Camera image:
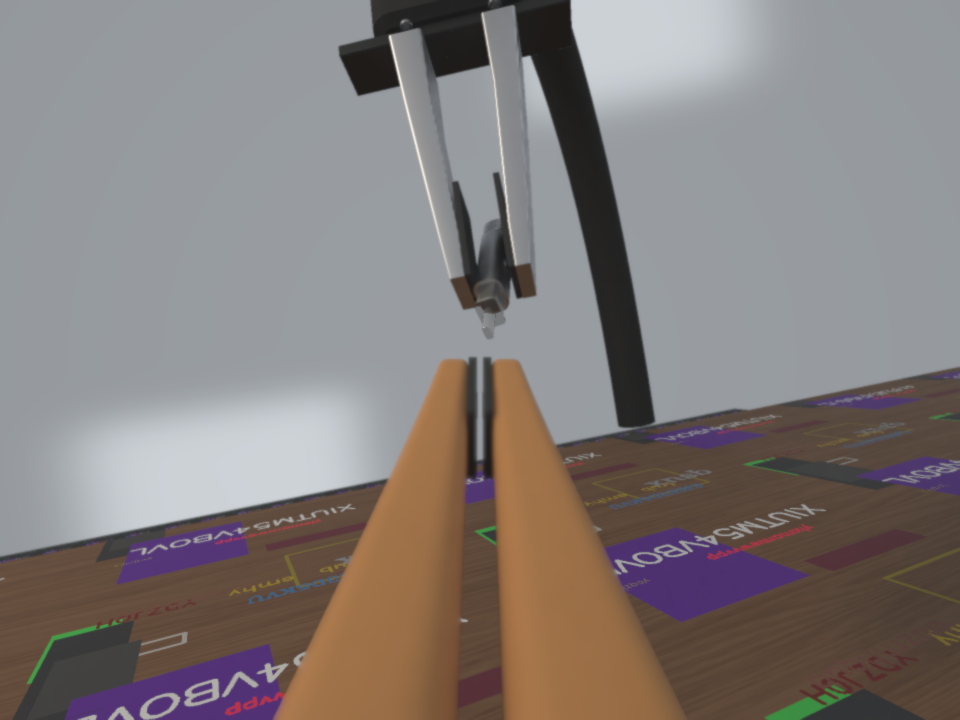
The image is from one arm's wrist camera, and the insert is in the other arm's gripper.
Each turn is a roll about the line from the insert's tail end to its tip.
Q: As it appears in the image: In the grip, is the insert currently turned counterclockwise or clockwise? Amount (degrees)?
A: 11° counterclockwise
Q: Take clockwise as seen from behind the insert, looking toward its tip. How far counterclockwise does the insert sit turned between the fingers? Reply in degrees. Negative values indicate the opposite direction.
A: -11
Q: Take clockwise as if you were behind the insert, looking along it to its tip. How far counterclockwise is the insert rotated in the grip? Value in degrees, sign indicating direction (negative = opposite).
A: -11
